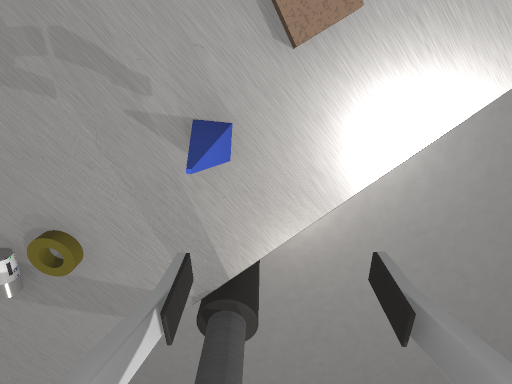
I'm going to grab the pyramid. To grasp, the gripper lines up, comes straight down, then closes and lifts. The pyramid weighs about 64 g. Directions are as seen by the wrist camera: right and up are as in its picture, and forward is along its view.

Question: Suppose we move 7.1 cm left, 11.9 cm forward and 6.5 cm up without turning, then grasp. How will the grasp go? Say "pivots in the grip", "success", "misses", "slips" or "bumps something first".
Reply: success

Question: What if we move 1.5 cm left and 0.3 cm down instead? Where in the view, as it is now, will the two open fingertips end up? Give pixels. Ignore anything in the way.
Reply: [159, 273] and [336, 273]

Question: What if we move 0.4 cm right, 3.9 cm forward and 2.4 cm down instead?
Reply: [213, 289] and [348, 289]

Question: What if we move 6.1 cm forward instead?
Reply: [213, 241] and [331, 241]

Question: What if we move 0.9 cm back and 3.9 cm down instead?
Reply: [187, 365] and [379, 366]
